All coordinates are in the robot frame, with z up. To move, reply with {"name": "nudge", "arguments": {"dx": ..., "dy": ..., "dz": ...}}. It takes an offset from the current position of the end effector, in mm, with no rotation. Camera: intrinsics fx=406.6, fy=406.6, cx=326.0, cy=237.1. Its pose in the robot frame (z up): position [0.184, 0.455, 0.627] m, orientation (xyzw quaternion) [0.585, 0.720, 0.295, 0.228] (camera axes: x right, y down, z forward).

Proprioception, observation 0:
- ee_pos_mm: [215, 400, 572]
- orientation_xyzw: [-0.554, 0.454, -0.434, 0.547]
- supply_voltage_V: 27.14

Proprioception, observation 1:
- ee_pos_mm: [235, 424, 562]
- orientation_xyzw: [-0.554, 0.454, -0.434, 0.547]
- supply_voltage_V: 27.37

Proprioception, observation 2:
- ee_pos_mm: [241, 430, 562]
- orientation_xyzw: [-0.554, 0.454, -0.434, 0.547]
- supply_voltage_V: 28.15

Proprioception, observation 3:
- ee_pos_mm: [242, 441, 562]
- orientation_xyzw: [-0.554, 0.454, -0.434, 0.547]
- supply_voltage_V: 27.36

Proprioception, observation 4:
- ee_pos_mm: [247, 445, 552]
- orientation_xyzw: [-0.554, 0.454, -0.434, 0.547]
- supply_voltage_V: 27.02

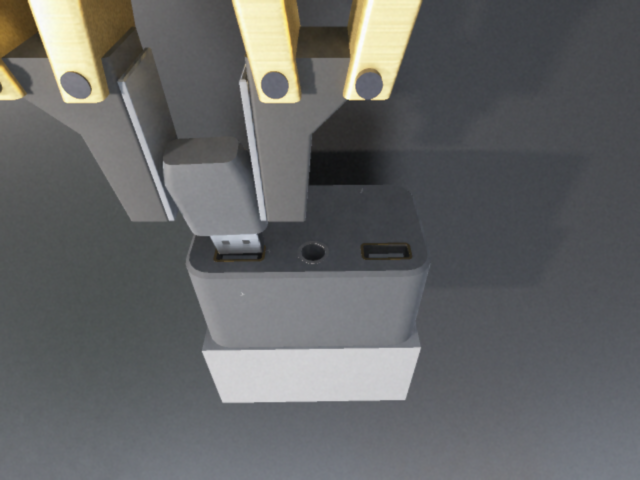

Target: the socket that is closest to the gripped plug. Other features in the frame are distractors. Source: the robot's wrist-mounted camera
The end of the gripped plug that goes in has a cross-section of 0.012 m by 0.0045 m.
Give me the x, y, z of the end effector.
[247, 445, 552]

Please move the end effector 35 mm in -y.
{"name": "nudge", "arguments": {"dx": 0, "dy": -35, "dz": 0}}

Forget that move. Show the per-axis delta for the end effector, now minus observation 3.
[5, 4, -10]
